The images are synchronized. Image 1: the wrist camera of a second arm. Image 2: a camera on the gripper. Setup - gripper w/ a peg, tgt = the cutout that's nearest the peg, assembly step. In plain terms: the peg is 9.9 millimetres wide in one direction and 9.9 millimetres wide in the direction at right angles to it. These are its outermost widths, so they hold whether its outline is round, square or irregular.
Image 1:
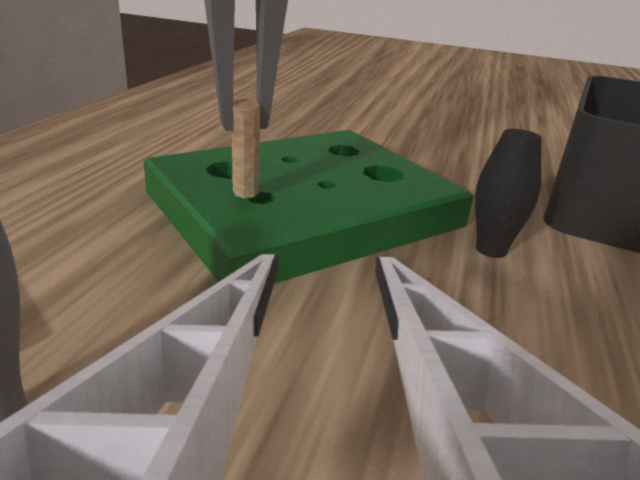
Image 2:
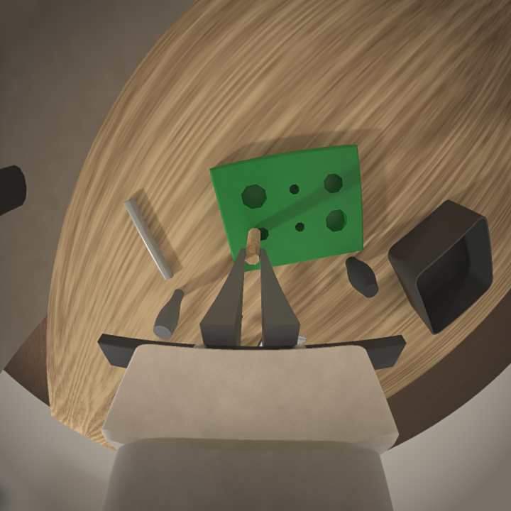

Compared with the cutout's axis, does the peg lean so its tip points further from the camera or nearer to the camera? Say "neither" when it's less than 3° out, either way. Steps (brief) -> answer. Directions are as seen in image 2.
If it were straight, the peg would be seen about 21° from end-on
It's seen about 28° from end-on
Its tail end leans 28 - 21 = 7° further from the camera, so its tip points nearer to the camera
So: Nearer
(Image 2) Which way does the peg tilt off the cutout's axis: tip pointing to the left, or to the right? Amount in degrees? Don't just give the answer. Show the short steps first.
Tip at (254, 233)
30 mm back along its center line: (252, 252)
If it were straight, that would be at (254, 248)
The difference has a component of 1.8 px to the left
At about 1.39 px/mm, that's 1.8 / 1.39 = 1.3 mm
Its tail end leans asin(1.3 / 30) = 2° that way, so its tip points to the right
So: 2° right
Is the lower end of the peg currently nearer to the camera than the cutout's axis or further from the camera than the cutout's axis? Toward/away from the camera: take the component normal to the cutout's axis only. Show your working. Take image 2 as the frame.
Image 2: tip at (254, 233), cutout at (261, 234)
Image 1: tip at (245, 192), cutout at (261, 197)
Let g be the gap along the axis, d the offset away from image 2's camera, and s the offset to the right in image 2
s ≈ -6.1 mm
In image 2 it looks -1.1 mm out along the axis: 0.37 g + 0.93 d + 0.04 s = -1.1
In image 1 it looks 2.2 mm out along the axis: 0.9 g - 0.41 d + 0.14 s = 2.2
Solving: g = 2.5 mm, d = -1.9 mm
So: Nearer
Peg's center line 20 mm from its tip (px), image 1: (245, 148)
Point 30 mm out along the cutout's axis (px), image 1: (262, 127)
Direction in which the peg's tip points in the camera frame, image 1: [-0.08, 0.81, 0.58]
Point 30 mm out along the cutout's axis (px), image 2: (262, 249)
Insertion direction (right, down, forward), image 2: [0.00, -0.45, 0.89]
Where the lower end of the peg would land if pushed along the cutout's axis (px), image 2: (254, 232)
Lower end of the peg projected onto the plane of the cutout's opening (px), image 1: (245, 197)
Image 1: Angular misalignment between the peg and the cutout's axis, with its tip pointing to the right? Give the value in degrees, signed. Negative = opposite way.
0
